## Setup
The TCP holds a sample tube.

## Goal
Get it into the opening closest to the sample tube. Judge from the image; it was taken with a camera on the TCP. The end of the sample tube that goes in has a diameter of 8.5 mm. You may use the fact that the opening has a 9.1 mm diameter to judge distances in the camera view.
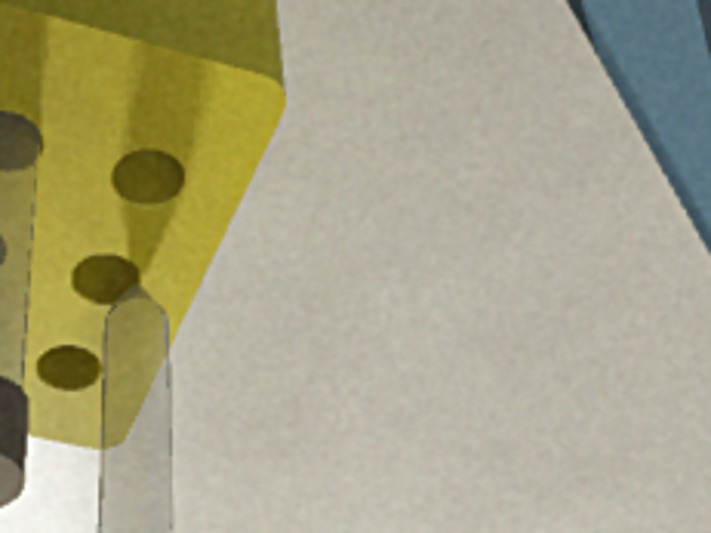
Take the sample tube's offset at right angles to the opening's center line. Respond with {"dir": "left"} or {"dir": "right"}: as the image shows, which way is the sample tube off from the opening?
{"dir": "right"}
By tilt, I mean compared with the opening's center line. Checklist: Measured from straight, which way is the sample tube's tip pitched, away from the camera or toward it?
The tip is pitched 10° away from the camera.
